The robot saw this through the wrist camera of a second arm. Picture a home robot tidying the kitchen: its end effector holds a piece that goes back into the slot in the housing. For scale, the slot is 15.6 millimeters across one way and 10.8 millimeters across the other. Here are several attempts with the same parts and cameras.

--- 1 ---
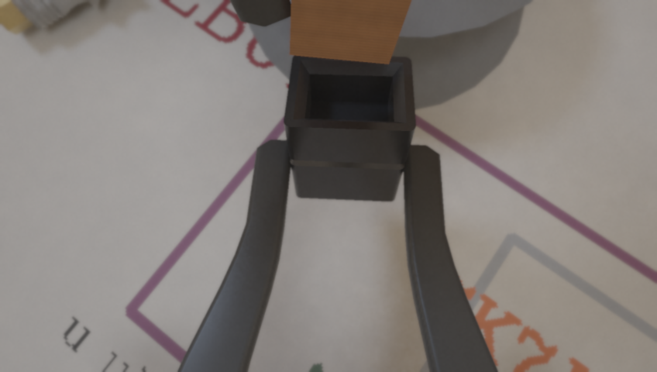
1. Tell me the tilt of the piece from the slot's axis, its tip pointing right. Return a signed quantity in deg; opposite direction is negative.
-7
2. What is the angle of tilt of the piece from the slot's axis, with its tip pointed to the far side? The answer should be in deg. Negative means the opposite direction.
5
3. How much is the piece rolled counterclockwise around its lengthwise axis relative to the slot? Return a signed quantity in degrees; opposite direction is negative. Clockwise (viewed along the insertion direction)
2
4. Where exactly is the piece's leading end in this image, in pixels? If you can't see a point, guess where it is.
(339, 36)
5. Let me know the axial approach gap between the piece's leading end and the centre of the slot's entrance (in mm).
11.3 mm

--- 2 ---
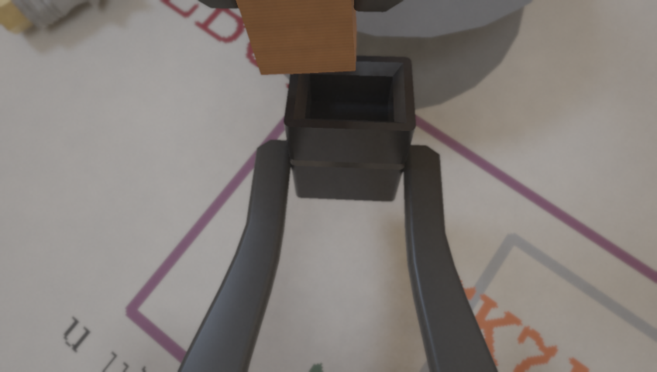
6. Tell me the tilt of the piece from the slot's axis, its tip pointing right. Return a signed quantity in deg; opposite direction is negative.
6
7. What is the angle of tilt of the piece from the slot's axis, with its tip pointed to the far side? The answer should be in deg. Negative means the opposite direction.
-1
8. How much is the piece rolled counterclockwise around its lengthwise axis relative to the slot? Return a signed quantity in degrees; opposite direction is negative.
0
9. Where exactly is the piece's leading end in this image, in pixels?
(310, 53)
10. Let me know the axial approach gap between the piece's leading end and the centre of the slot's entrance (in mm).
8.1 mm

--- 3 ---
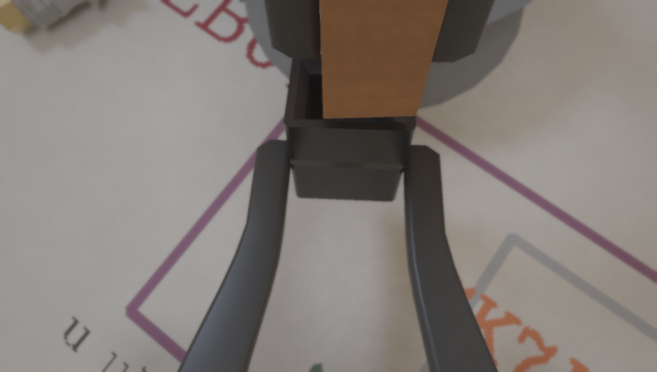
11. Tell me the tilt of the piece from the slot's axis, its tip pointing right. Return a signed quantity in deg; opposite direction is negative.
0
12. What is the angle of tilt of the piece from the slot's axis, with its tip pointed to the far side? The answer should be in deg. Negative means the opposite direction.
0
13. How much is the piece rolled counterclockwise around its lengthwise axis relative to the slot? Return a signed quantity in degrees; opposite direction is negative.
5
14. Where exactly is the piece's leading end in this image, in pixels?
(367, 96)
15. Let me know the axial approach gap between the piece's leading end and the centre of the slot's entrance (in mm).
3.0 mm
